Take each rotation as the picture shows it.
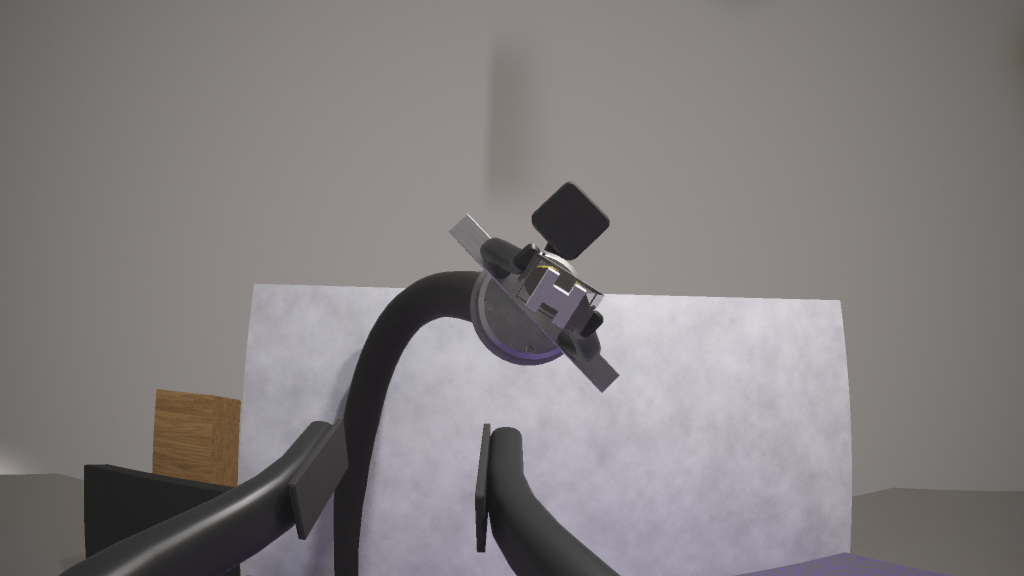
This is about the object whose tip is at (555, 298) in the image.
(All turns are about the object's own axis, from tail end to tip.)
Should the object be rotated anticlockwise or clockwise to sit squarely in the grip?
clockwise
